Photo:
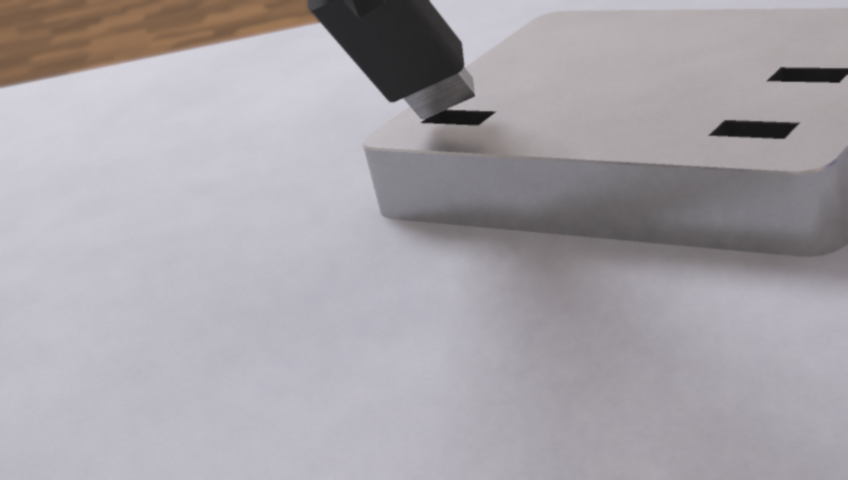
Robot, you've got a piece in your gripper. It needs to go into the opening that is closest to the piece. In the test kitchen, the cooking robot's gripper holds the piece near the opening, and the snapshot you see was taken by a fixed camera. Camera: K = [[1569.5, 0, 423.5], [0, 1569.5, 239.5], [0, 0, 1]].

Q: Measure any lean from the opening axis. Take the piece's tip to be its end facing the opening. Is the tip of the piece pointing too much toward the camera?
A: No
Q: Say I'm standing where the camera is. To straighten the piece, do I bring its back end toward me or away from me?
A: Away
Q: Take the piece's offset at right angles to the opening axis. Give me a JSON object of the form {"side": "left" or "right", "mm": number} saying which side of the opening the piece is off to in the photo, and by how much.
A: {"side": "left", "mm": 1}
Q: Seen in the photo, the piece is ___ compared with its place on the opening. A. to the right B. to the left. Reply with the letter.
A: B
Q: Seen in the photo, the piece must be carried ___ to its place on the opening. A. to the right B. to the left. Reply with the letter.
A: A
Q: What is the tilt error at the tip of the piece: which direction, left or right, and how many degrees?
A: Right, 20°
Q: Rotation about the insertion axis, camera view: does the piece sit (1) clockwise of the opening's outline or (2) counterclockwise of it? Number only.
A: 2
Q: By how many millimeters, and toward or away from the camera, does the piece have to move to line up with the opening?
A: 2 mm away from the camera.
